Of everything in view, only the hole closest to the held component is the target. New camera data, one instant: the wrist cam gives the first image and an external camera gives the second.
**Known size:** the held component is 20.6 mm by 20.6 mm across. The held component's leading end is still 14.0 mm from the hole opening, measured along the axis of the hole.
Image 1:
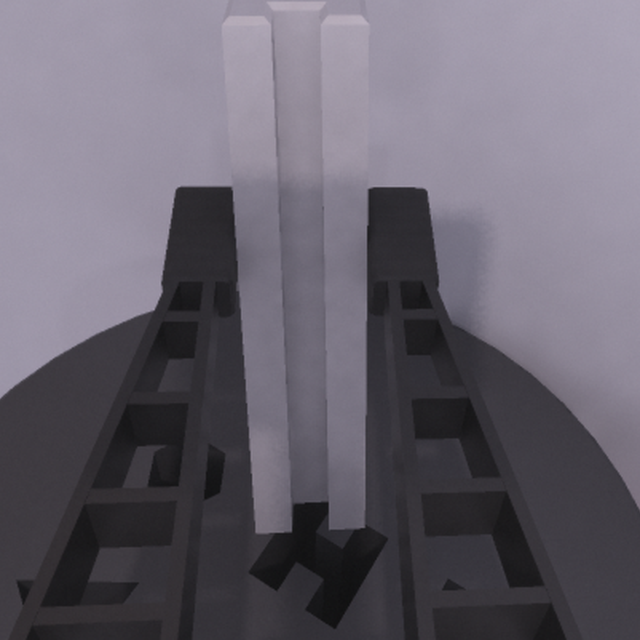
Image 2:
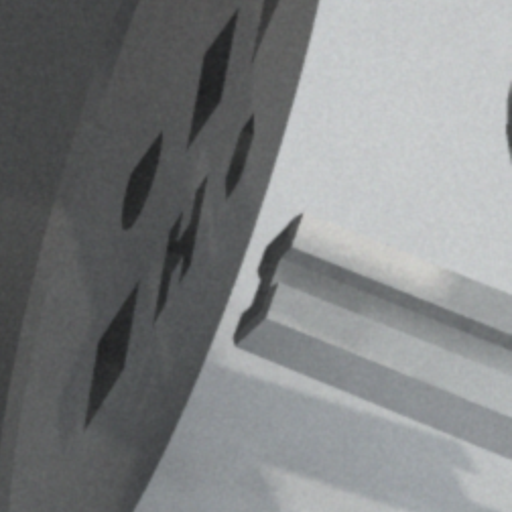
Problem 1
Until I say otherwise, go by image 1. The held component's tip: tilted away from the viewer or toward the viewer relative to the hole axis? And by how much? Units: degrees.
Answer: toward, 17 deg
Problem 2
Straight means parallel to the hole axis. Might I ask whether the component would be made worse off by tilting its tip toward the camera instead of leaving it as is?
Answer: Yes
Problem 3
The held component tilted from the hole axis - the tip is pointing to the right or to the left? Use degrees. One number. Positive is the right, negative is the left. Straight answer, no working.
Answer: 2
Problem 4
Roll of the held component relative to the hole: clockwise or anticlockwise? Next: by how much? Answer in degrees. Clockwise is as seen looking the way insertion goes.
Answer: anticlockwise, 34 deg
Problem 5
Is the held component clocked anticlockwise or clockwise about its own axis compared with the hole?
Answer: anticlockwise
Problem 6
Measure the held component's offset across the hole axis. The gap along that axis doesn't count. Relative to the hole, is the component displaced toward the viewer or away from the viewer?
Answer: Away from the viewer
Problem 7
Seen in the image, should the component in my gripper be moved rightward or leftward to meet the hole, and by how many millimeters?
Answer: Rightward, 2.0 mm
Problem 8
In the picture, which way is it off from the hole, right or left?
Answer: left
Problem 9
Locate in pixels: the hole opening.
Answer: [319, 555]
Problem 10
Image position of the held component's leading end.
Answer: [310, 492]
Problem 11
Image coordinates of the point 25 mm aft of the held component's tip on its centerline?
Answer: [308, 395]
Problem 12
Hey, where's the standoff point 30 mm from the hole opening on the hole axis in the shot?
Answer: [321, 485]
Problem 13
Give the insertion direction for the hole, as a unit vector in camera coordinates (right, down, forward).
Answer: [-0.07, 0.73, 0.68]
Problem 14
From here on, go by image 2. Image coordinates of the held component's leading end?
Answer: [263, 278]
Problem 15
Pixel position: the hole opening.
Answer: [180, 248]
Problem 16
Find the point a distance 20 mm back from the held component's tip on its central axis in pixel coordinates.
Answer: [371, 322]
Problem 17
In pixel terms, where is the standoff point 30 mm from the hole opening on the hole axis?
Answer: [351, 302]
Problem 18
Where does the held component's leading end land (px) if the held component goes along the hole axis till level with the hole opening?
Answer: [186, 254]
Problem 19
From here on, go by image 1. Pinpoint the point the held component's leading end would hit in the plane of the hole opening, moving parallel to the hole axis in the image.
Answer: [310, 523]
